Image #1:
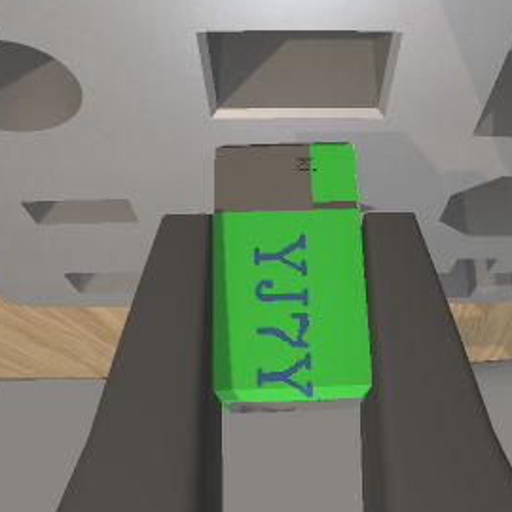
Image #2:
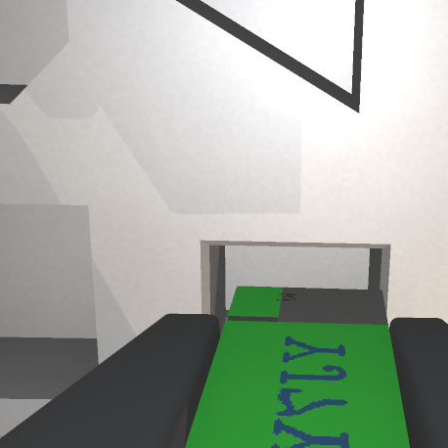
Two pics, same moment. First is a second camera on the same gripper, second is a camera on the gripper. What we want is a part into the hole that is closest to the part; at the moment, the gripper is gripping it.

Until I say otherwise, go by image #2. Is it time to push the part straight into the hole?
Not yet. Move the part 3.3 mm away from the viewer. Then push it straight in.
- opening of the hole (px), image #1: [298, 77]
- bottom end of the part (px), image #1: [284, 162]
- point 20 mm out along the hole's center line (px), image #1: [300, 206]
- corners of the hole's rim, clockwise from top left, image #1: [205, 37], [393, 37], [378, 114], [217, 115]
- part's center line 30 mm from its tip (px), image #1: [292, 384]
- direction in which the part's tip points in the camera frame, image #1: [-0.05, -0.93, 0.35]
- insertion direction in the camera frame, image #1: [-0.03, -0.93, 0.36]
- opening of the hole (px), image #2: [294, 310]
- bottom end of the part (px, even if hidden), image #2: [308, 328]
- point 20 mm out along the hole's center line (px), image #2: [290, 388]
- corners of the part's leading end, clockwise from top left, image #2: [245, 290], [373, 293], [369, 365], [245, 361]
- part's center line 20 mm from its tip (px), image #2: [302, 425]
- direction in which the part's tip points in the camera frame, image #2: [0.00, -0.27, 0.96]
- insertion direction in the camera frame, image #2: [-0.03, -0.27, 0.96]
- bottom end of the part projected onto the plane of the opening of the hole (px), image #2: [309, 289]
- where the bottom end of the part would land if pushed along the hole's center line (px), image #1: [284, 91]
